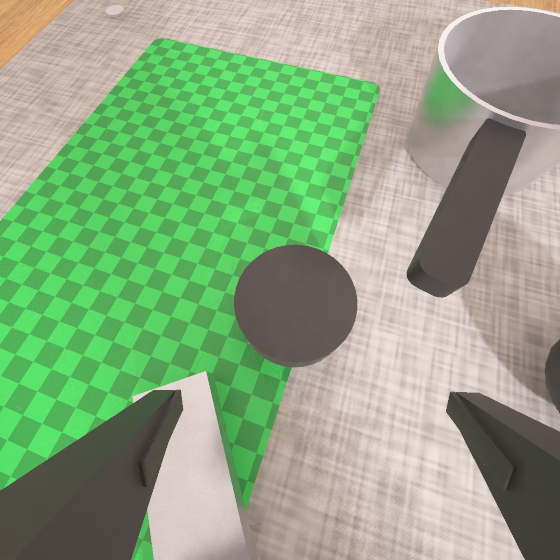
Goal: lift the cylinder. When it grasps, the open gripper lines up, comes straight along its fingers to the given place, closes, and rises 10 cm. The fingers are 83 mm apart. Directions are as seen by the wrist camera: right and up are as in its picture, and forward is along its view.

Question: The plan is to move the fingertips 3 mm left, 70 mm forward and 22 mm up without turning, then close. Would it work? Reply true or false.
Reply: true
